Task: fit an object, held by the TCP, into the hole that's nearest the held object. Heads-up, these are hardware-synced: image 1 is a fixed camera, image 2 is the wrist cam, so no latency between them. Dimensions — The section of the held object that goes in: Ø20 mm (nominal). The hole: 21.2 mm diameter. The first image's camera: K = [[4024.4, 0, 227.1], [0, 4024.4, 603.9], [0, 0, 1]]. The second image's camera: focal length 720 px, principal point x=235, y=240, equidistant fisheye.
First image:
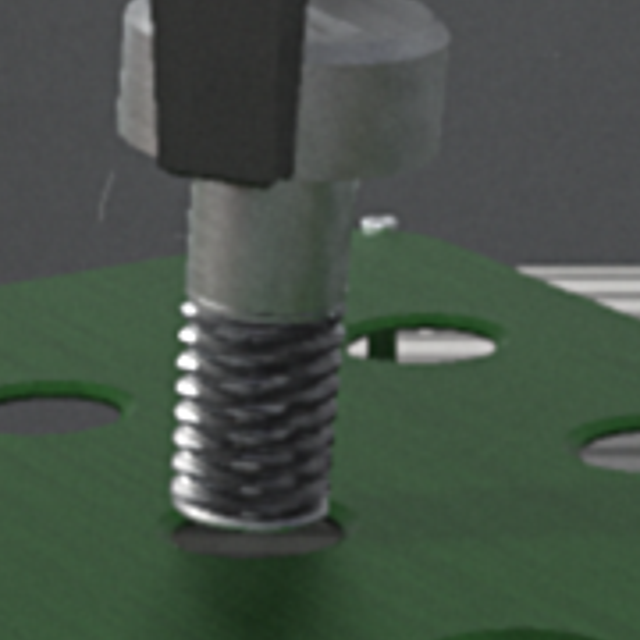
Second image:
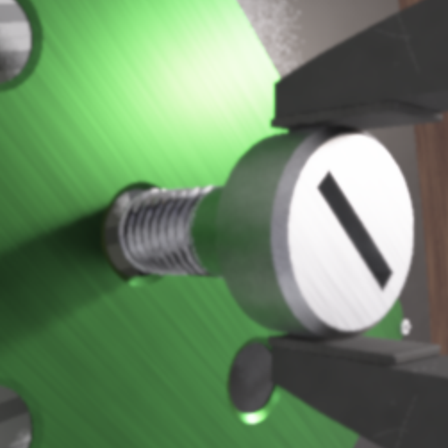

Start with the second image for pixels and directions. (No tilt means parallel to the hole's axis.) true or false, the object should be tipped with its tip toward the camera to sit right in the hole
true
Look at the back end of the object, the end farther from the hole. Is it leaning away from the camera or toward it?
Toward it
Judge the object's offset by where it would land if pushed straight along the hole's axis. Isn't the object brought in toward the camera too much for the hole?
No
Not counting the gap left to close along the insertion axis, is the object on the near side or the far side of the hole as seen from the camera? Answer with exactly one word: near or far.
far
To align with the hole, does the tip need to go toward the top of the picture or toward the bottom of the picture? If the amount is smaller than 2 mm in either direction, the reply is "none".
none
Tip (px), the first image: x=249, y=507
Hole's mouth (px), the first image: x=256, y=524
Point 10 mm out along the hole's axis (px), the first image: x=254, y=446
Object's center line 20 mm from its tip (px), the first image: x=261, y=352
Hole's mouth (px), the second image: x=143, y=233
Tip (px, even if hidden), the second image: x=151, y=231
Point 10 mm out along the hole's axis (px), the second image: x=171, y=234
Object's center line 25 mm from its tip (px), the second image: x=218, y=231
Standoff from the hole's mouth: 2.3 mm
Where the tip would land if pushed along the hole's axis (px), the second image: x=145, y=231
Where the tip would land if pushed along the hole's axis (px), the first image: x=249, y=525
